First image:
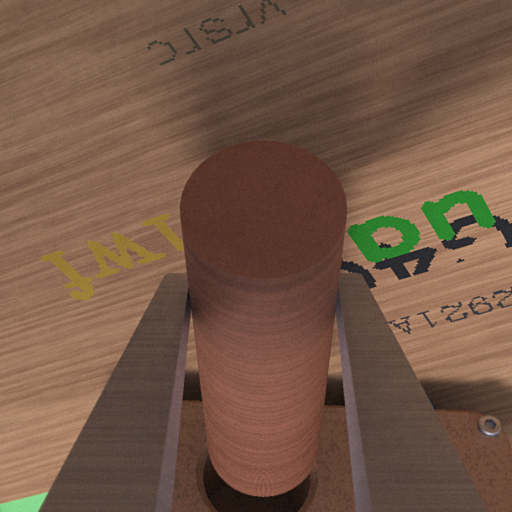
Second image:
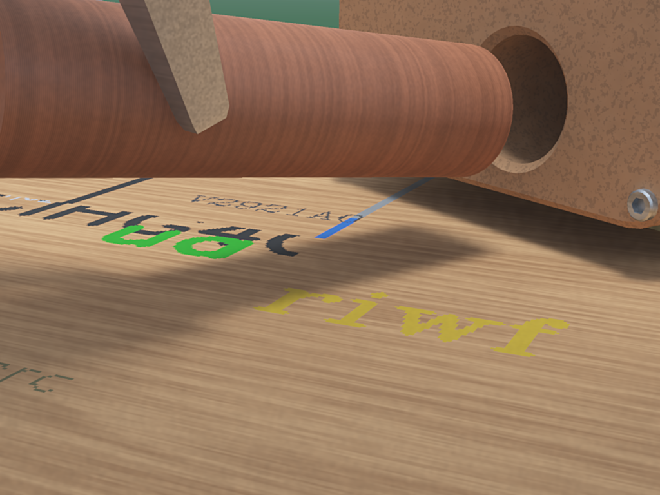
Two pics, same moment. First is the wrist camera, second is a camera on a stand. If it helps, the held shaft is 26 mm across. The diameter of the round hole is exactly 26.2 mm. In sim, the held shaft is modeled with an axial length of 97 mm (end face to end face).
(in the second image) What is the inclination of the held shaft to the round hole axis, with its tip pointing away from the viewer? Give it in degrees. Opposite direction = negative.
5.6
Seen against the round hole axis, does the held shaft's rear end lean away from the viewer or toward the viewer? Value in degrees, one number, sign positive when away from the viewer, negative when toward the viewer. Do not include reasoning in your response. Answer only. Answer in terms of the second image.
-5.6
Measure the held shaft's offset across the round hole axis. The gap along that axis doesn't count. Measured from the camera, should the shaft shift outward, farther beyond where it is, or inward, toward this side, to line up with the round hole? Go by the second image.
Inward
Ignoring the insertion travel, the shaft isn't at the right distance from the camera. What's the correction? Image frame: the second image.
Bring it closer to the camera.
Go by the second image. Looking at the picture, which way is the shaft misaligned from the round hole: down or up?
Down
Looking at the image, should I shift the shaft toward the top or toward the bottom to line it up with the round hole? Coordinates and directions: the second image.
Shift it toward the top of the image.
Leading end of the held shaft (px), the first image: [263, 441]
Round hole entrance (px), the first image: [257, 473]
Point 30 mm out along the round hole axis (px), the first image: [267, 410]
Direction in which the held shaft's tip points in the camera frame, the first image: [0.00, 0.57, 0.82]
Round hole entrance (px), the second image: [513, 100]
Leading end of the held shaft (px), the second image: [462, 111]
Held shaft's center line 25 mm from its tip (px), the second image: [366, 105]
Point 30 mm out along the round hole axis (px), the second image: [396, 109]
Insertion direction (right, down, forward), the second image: [0.83, -0.14, 0.55]
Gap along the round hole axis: 13.2 mm
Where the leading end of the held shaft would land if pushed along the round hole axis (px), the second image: [511, 107]
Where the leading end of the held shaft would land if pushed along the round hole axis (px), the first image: [259, 467]
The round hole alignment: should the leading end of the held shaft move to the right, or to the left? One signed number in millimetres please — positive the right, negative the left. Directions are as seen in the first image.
-0.3
